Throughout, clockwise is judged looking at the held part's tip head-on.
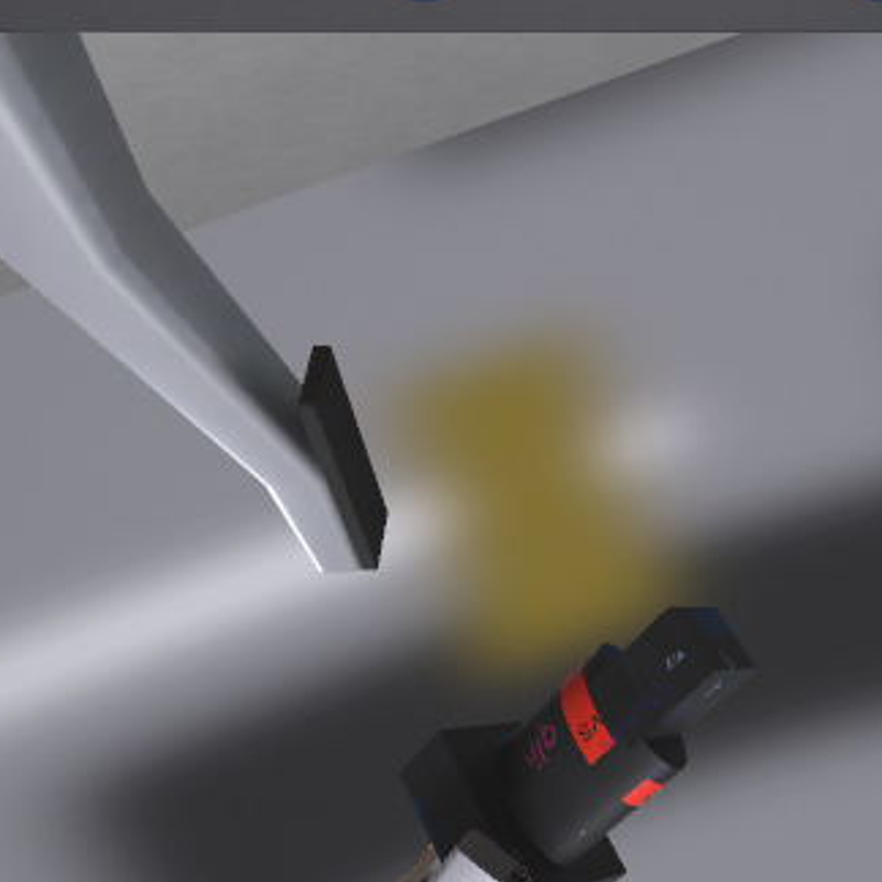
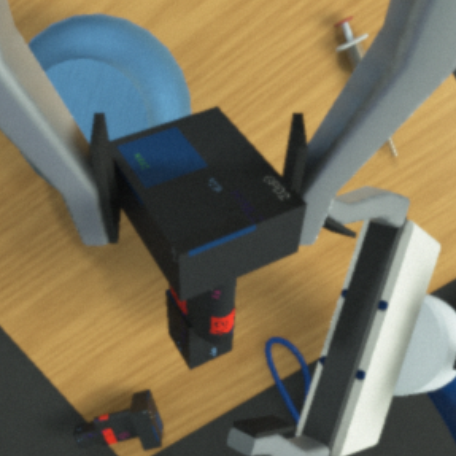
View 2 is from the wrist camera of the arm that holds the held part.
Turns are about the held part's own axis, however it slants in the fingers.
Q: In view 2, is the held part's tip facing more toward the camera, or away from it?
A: Away
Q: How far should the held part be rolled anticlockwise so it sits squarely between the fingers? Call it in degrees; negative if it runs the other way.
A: +28
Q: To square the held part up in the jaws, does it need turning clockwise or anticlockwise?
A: Anticlockwise
